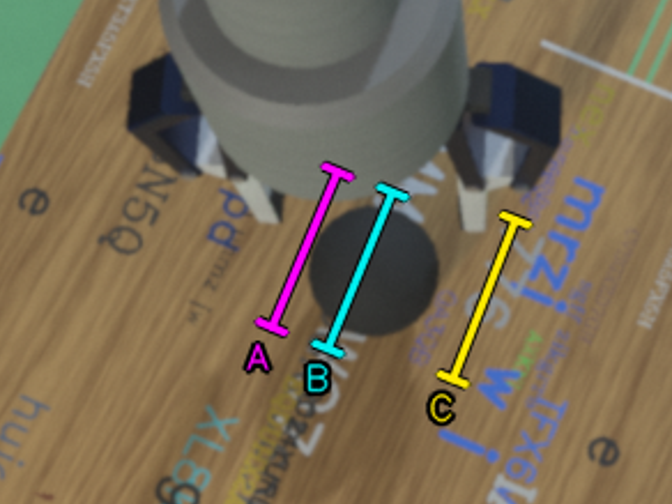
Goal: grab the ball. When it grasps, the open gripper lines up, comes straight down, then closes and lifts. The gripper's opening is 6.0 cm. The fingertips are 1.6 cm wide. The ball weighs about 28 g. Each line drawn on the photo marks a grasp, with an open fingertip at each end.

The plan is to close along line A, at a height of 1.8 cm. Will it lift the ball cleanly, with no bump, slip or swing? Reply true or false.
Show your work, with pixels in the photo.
Open fingertips: (271, 327) and (337, 171)
Way in: clear.
The fingers overlap it by 1.7 cm from their tips.
They only catch its edge, so the first finger pushes it aside.
Answer: false
